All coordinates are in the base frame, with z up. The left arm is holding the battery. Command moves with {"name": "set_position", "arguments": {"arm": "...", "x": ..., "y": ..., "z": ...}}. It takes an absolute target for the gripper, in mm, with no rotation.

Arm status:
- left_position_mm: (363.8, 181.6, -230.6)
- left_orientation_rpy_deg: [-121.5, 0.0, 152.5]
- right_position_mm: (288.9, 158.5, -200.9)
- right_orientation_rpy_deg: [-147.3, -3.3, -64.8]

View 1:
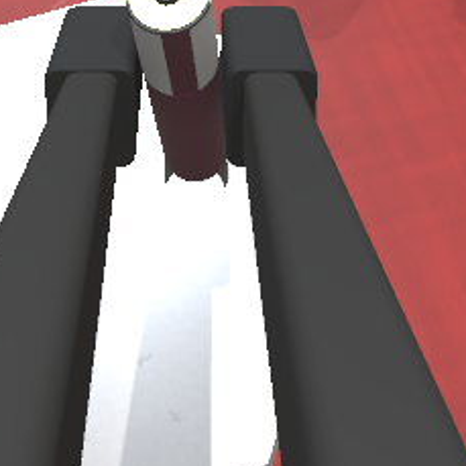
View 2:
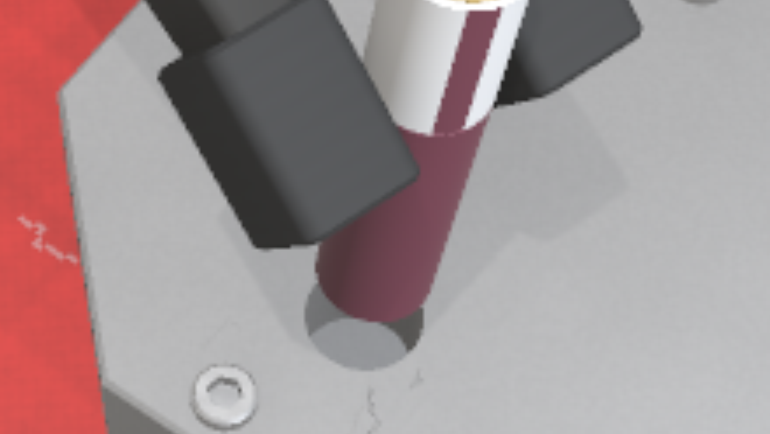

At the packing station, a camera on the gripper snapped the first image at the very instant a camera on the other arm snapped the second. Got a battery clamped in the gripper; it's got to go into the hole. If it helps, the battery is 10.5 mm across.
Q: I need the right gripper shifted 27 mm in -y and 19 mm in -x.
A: {"name": "set_position", "arguments": {"arm": "right", "x": 269.9, "y": 131.5, "z": -200.9}}

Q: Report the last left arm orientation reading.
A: [-121.5, 0.0, 152.5]
